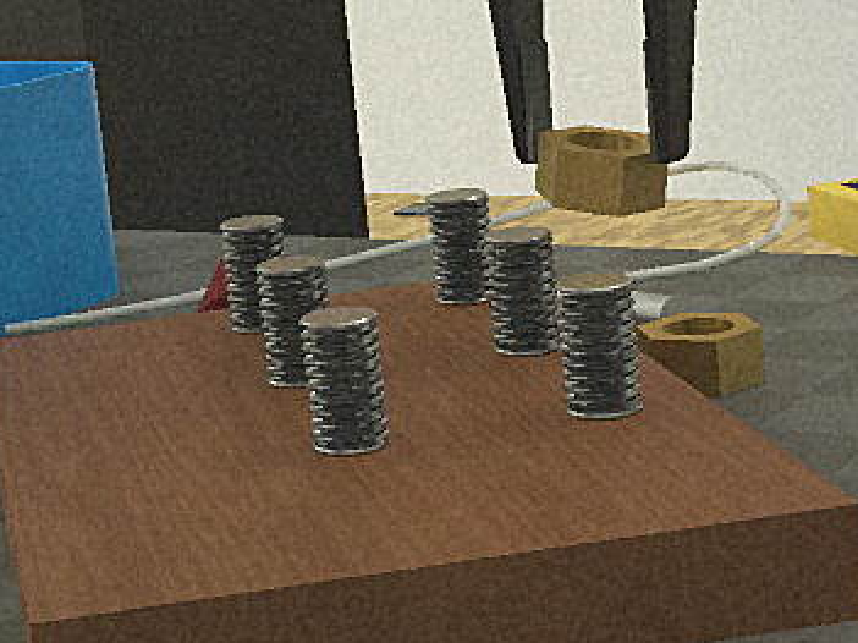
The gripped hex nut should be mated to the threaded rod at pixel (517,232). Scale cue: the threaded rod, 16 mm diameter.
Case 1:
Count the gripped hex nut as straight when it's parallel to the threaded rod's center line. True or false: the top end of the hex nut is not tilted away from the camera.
True

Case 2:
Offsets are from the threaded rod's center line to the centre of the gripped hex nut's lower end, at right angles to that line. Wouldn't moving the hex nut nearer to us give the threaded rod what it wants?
Yes

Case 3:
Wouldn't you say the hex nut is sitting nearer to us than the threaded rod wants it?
No

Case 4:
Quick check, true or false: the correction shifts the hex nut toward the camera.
True

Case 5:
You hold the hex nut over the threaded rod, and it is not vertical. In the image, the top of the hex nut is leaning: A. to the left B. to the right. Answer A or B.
B

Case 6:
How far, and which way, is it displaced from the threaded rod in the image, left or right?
18.6 mm right

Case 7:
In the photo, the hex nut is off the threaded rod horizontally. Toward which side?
The right side
